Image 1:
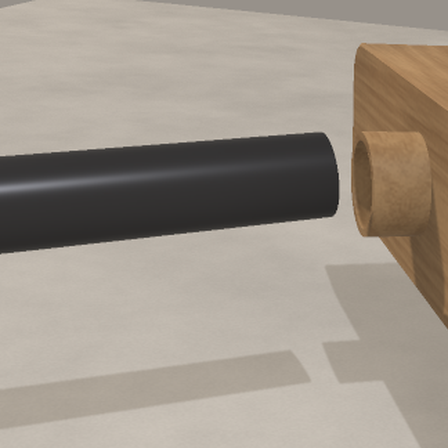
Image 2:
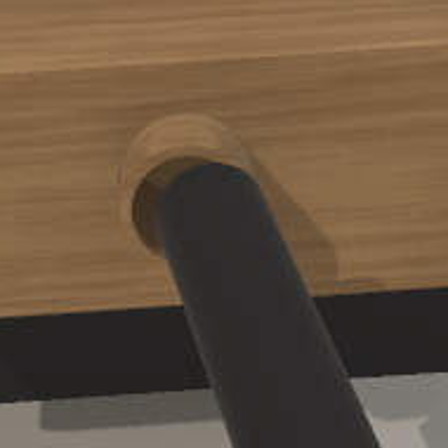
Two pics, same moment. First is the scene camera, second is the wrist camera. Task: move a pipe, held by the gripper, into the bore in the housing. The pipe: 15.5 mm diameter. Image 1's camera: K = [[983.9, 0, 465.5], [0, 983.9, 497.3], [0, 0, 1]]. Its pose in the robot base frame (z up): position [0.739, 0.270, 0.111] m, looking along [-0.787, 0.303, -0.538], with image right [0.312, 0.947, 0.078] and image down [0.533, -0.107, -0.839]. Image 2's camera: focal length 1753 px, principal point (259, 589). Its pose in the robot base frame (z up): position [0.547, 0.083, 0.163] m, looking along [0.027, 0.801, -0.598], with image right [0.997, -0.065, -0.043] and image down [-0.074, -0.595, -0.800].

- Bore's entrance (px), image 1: (361, 185)
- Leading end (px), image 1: (325, 175)
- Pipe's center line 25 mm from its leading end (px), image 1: (193, 187)
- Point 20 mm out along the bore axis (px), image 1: (259, 186)
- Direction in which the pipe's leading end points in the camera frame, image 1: [0.90, -0.22, 0.39]
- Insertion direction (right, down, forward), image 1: [0.95, -0.11, 0.30]
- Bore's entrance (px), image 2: (189, 211)
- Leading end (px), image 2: (210, 215)
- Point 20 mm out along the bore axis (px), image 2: (194, 274)
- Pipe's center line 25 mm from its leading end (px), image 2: (246, 304)
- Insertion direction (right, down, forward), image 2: [-0.07, -0.60, 0.80]
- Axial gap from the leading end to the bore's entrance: 7.8 mm
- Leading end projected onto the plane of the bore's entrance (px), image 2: (208, 191)
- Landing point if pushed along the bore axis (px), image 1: (365, 174)
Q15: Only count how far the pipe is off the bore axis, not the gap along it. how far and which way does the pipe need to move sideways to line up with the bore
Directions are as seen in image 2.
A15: 2.9 mm left
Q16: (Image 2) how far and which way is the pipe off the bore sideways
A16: 2.9 mm right
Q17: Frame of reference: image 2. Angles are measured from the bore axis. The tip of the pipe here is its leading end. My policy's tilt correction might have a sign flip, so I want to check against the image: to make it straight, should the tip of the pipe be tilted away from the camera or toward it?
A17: The tip should be tilted away from the camera.
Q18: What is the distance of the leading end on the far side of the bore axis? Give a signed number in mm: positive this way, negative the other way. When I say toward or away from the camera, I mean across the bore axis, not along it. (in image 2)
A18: -2.7
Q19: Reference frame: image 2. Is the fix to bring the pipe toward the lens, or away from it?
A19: Away from the lens, 2.7 mm.
